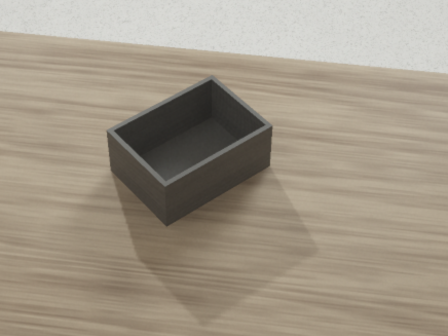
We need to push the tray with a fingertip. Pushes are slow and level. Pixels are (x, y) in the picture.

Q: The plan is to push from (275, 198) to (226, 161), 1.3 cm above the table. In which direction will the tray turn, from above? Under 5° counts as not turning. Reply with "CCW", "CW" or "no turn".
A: CCW
